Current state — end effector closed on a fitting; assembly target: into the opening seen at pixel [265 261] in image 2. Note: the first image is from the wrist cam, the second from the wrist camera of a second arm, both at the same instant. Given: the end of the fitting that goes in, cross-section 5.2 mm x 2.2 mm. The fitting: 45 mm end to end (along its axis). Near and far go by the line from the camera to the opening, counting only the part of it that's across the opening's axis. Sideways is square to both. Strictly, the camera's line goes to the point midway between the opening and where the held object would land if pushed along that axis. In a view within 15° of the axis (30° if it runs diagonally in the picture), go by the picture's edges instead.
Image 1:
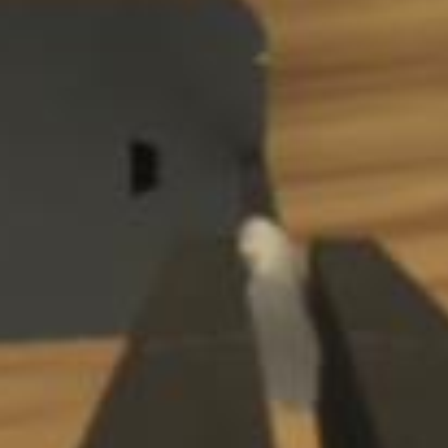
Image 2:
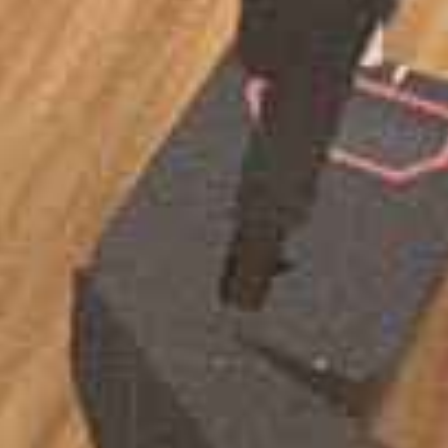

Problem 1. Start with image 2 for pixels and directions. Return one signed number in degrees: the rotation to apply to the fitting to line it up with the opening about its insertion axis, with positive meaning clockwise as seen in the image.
17
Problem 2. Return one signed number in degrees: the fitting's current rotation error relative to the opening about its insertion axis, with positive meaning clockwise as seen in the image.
-17
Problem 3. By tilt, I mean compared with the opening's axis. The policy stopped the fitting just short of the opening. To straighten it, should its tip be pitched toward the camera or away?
Its tip should be pitched away from the camera.
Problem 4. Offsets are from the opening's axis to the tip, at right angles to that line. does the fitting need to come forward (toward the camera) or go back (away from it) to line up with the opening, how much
back, 10.2 mm
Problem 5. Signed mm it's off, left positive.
1.5 mm
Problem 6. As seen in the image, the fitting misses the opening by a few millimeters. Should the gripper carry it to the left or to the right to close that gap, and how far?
To the right, 1.5 mm
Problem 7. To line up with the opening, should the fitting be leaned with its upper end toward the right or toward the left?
Its upper end should be leaned toward the left.
